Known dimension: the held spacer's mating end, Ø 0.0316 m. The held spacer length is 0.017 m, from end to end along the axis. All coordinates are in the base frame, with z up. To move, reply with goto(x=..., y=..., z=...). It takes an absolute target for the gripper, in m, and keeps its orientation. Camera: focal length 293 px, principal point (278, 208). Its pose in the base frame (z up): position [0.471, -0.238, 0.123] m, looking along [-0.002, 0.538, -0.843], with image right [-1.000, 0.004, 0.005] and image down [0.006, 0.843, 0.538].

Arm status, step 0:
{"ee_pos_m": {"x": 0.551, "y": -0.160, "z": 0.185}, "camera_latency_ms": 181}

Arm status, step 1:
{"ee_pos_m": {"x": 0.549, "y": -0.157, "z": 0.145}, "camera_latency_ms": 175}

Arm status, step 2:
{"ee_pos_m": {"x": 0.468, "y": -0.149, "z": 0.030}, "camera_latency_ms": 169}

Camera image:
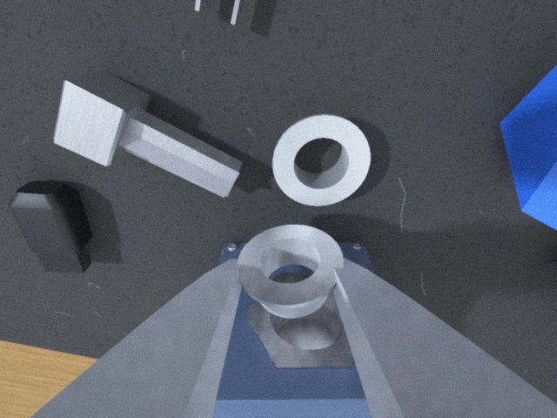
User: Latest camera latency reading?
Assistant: 169 ms
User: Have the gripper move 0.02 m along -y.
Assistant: goto(x=0.468, y=-0.169, z=0.030)
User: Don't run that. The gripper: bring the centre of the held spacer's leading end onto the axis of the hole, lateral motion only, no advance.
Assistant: goto(x=0.461, y=-0.149, z=0.036)
